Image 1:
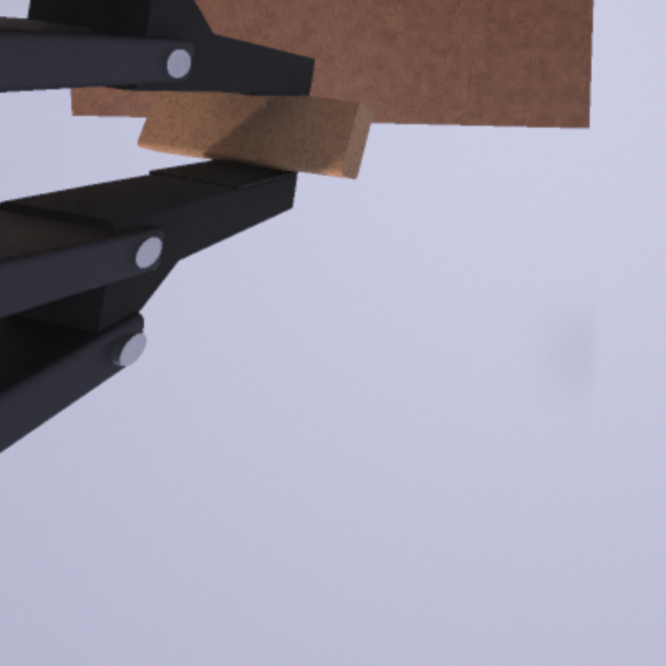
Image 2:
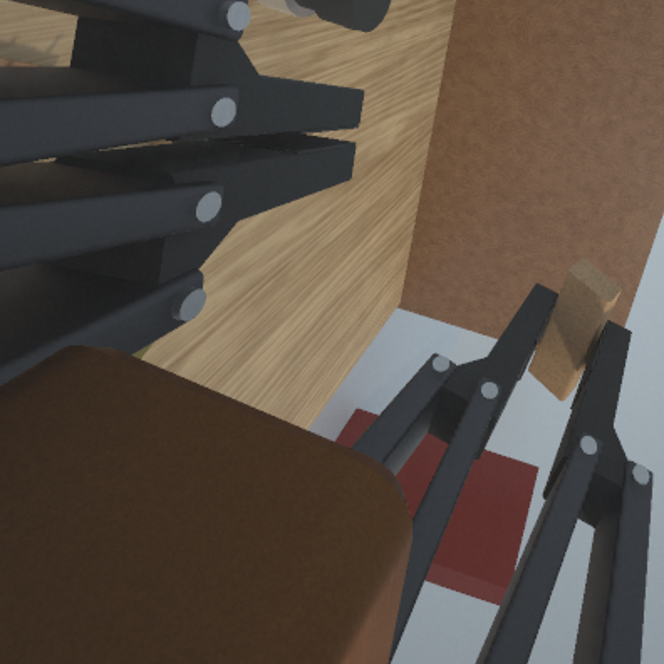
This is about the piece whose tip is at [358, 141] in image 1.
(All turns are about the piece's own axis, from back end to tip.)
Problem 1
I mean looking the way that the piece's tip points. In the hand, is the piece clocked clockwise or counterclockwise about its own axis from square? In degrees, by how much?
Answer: counterclockwise, 17°
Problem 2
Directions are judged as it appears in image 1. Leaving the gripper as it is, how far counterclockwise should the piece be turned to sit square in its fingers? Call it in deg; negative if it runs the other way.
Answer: +17
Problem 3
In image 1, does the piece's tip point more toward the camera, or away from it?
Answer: toward
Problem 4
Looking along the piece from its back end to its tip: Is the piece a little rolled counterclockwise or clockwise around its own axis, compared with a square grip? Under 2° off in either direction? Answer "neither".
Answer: counterclockwise
